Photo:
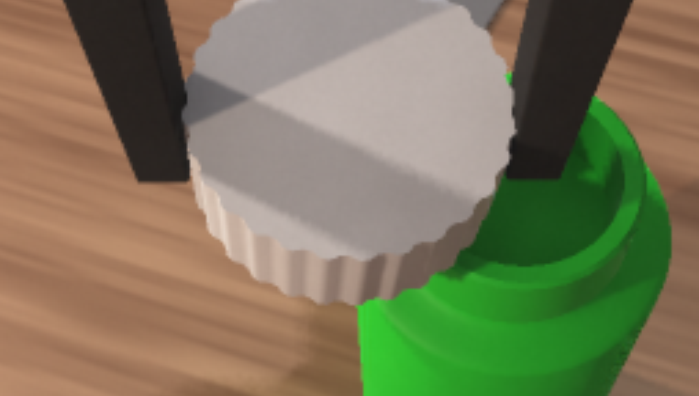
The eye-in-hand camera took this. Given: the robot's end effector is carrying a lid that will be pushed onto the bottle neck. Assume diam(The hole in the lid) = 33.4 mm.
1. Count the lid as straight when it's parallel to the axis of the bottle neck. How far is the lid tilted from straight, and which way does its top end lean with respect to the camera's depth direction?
4 degrees, top end toward the camera
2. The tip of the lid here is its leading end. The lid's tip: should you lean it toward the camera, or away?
toward
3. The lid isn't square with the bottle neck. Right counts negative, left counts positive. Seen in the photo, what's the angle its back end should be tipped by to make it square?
5°
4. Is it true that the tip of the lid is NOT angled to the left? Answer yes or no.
no
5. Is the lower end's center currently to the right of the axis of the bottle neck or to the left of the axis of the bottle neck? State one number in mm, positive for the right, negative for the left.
-23
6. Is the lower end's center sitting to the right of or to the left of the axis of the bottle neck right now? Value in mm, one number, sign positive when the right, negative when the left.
-23
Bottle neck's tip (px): (520, 174)
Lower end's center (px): (343, 163)
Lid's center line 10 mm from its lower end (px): (347, 126)
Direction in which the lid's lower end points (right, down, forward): [0.00, 0.35, 0.94]
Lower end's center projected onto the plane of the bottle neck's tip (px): (344, 179)
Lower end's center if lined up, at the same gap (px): (523, 157)
